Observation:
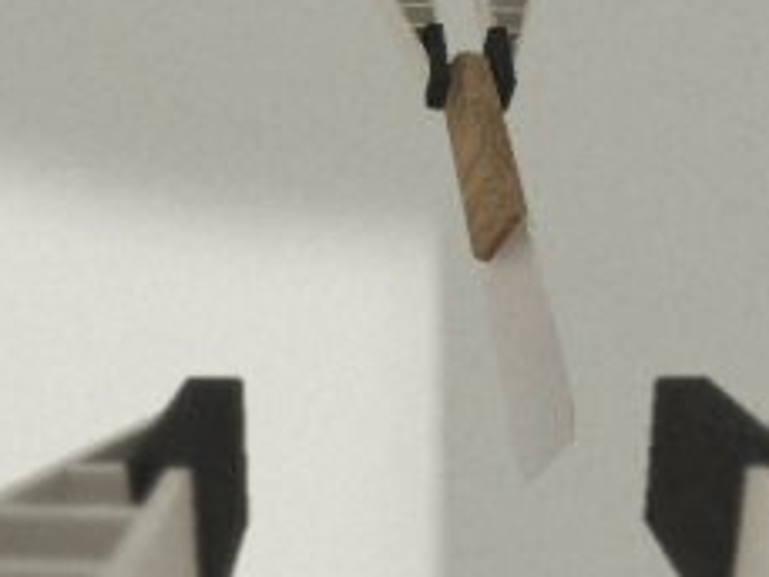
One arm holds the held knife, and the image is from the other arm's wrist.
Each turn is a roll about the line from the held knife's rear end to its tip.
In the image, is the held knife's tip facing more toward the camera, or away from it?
toward
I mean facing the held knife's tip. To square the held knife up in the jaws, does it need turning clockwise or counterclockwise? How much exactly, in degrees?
17 degrees counterclockwise
